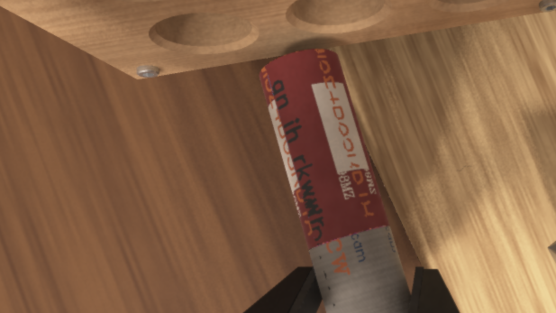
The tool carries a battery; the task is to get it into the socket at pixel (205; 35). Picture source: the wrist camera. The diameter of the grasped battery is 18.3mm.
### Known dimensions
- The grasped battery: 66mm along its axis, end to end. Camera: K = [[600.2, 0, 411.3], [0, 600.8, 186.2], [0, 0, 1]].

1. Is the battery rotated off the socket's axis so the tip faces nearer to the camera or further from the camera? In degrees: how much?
3 deg further

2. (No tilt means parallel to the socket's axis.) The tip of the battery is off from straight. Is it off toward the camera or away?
away

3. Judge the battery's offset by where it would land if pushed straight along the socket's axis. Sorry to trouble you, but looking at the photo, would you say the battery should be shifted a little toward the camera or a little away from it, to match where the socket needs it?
toward

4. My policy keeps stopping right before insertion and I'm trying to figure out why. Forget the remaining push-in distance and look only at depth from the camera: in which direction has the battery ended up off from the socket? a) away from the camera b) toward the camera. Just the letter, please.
a

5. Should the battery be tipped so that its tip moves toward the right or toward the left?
Its tip should move toward the right.
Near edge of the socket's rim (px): (199, 15)
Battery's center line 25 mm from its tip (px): (329, 170)
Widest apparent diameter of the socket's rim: 97 px
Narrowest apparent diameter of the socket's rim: 36 px
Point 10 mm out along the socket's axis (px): (210, 82)
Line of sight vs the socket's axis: 68 deg
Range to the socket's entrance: 13.4 cm
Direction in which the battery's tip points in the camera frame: [-0.30, -0.95, 0.13]
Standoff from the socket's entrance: 4.5 mm
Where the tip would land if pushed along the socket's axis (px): (296, 46)
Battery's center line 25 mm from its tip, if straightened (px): (312, 174)
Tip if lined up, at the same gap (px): (207, 56)
